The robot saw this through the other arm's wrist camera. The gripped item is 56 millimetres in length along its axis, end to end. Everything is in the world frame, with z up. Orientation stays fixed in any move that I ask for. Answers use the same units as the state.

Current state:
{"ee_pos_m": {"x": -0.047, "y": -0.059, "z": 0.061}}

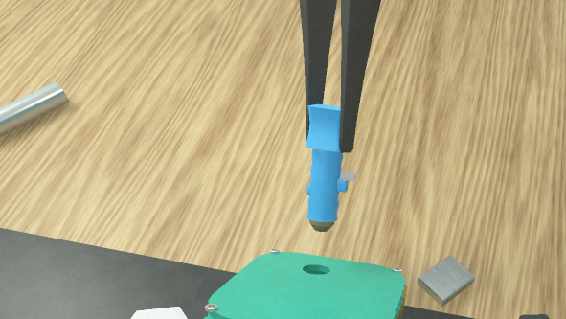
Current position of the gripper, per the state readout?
{"x": -0.047, "y": -0.059, "z": 0.061}
